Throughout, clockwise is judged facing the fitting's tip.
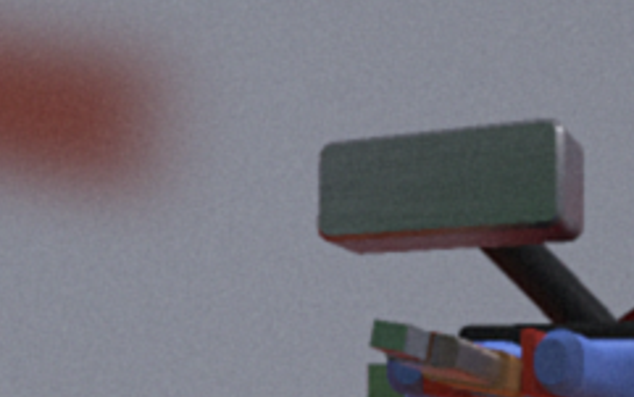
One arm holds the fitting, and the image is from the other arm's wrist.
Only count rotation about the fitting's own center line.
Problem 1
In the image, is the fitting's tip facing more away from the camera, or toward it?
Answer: Toward
